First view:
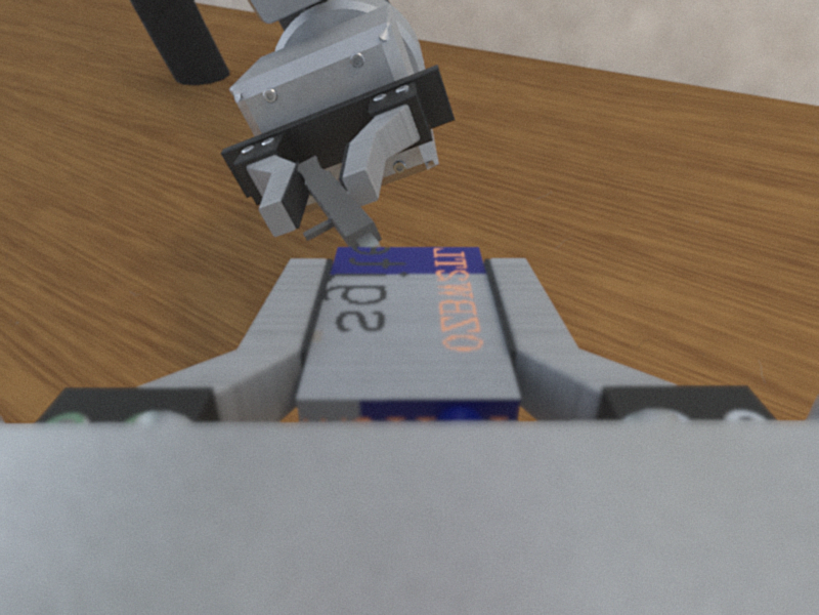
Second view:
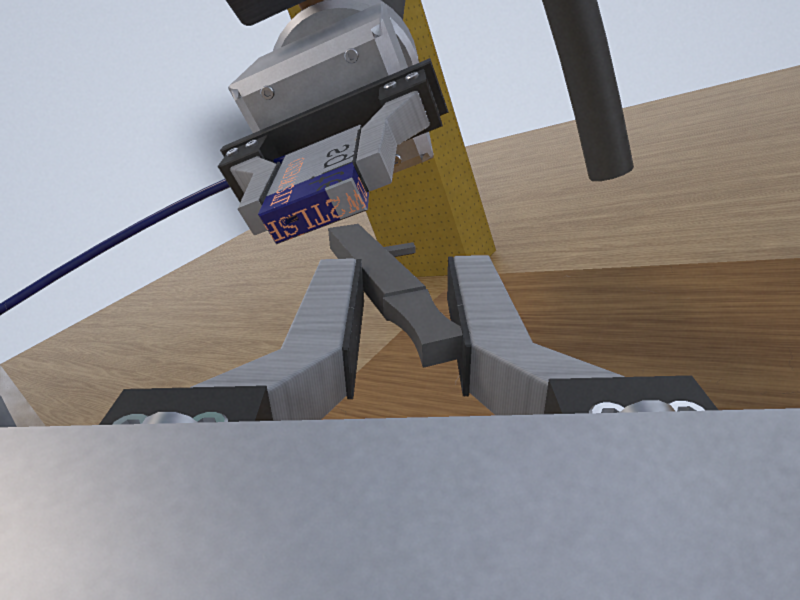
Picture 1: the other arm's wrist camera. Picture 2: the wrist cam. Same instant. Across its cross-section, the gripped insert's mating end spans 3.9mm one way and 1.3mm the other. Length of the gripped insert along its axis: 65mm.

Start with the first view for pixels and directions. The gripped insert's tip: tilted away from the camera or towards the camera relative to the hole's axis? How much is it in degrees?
away, 1 degree
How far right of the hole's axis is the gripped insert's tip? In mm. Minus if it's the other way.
-14
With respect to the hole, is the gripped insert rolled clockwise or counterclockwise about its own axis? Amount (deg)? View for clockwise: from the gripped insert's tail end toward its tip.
clockwise, 21 degrees
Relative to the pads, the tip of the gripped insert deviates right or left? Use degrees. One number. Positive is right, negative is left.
21
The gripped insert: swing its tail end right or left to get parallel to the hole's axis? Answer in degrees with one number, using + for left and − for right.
-22
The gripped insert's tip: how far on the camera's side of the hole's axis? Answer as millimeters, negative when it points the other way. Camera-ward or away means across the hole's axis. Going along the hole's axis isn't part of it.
-2
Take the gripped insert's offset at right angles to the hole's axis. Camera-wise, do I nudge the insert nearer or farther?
nearer
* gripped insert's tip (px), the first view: (373, 249)
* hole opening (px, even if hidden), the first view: (440, 266)
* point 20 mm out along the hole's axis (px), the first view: (435, 229)
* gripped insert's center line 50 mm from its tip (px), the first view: (318, 181)
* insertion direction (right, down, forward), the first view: [0.01, 0.50, -0.87]
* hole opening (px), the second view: (290, 219)
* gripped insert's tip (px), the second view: (337, 228)
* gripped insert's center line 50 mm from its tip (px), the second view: (411, 309)
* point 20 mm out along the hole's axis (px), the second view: (277, 256)
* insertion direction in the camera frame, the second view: [-0.02, -0.57, 0.82]
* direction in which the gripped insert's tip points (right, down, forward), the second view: [-0.36, -0.38, 0.85]
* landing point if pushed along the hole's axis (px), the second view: (341, 207)
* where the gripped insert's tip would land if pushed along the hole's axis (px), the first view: (369, 274)
